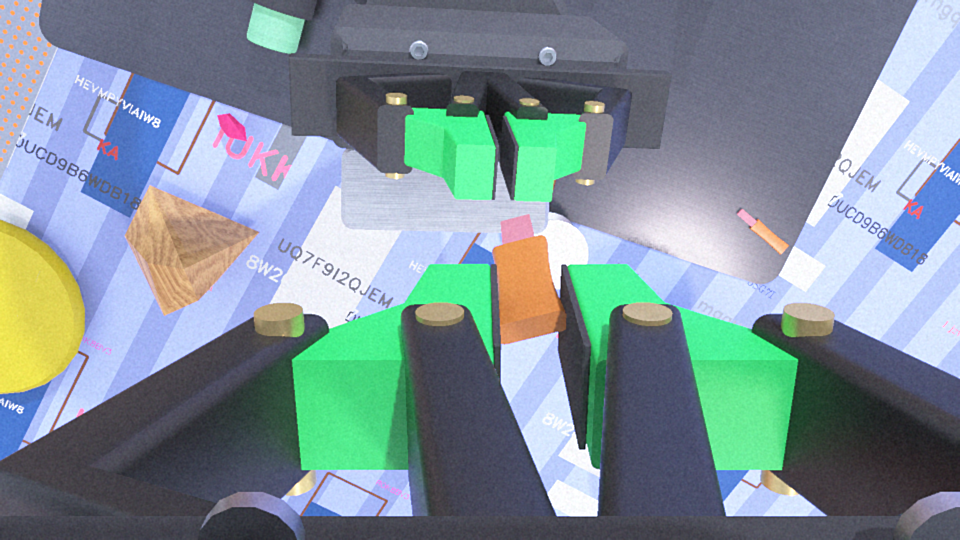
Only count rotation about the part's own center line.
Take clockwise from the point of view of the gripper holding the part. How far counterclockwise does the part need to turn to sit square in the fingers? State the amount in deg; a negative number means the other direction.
-15
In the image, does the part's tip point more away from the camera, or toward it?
Away
